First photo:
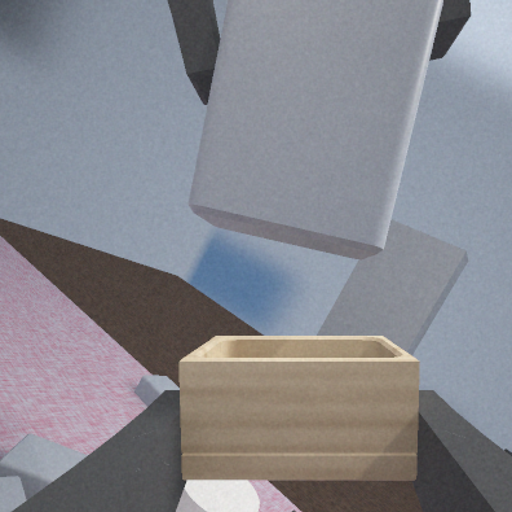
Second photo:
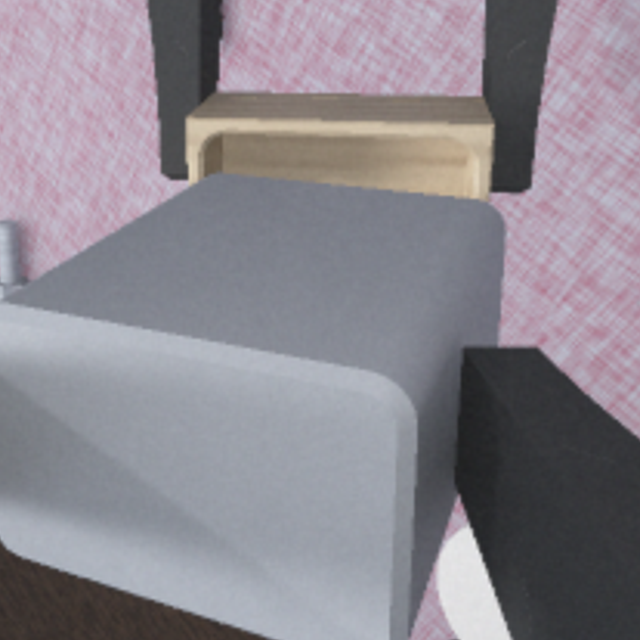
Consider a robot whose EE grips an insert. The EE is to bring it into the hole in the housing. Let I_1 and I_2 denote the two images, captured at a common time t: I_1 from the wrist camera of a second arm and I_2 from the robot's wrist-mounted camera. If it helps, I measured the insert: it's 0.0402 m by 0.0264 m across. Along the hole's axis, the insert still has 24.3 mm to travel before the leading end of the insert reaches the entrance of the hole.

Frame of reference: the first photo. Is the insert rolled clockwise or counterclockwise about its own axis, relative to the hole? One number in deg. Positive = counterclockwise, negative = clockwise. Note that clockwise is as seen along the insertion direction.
0

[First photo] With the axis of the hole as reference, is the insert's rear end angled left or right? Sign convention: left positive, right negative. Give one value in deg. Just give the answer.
-13

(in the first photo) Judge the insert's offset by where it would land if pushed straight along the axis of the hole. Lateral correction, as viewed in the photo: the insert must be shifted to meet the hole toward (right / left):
Right

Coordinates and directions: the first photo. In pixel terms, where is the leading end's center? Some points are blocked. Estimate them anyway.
(286, 238)

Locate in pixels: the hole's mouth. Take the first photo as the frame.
(299, 345)

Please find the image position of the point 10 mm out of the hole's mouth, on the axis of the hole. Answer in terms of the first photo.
(299, 302)

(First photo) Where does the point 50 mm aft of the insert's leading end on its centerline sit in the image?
(337, 8)

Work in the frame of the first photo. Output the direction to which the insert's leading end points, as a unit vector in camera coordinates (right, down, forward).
[-0.22, 0.97, 0.09]

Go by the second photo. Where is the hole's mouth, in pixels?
(332, 223)

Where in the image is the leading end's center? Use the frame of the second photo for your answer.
(340, 280)

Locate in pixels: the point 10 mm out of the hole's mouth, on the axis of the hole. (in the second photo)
(327, 244)

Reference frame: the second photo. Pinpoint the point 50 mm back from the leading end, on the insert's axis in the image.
(169, 484)

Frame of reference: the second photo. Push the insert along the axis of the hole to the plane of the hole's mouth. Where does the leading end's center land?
(351, 223)

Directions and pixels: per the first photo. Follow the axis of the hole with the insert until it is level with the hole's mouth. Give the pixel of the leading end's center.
(286, 345)

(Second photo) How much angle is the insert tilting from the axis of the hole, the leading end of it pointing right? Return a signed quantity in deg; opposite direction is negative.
12

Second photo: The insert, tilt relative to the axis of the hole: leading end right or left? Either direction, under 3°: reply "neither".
right
